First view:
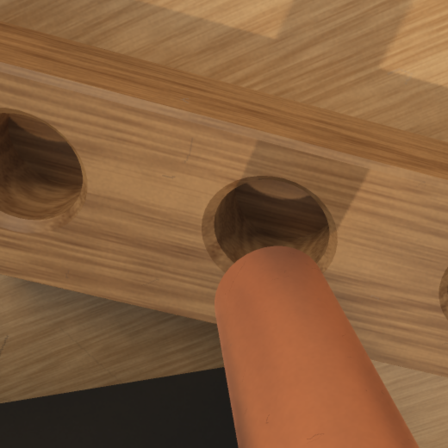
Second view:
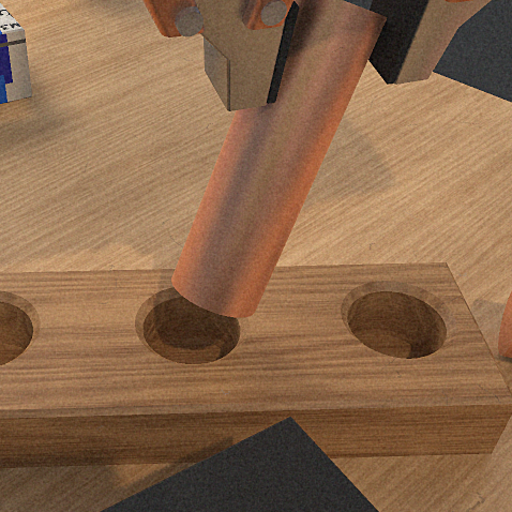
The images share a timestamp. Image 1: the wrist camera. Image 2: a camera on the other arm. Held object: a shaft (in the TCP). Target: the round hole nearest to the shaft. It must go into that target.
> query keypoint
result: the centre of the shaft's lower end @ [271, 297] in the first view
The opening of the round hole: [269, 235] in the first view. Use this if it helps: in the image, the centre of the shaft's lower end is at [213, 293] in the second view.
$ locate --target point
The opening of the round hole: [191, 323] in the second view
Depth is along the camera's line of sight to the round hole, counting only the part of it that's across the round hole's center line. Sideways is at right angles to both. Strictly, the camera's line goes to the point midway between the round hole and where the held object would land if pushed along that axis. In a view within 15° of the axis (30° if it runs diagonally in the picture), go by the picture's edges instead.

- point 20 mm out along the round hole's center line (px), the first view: [244, 297]
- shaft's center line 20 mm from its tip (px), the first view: [291, 352]
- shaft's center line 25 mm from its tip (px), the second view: [253, 197]
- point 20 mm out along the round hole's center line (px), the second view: [195, 261]
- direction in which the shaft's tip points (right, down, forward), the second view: [-0.32, 0.84, 0.43]
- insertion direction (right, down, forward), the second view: [0.00, 0.72, 0.69]
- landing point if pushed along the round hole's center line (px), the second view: [210, 334]
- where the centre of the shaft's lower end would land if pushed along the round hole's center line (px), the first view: [285, 256]

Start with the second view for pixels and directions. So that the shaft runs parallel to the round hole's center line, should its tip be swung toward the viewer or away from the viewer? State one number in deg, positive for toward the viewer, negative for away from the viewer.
-18

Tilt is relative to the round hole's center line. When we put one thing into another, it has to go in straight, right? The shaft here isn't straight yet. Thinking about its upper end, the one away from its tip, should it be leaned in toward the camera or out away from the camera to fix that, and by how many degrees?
In toward the camera, 18 degrees.

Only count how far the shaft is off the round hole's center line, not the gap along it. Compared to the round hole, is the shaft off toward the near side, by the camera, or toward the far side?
Toward the near side, 4 mm.

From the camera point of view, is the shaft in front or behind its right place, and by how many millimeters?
In front, 4 mm

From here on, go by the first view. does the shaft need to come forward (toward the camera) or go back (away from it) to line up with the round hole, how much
forward, 4 mm

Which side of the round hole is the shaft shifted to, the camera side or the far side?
The far side, 4 mm.

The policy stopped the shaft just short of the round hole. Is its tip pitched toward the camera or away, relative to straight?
Its tip is pitched away from the camera.

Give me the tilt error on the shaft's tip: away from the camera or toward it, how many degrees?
Away from the camera, 18°
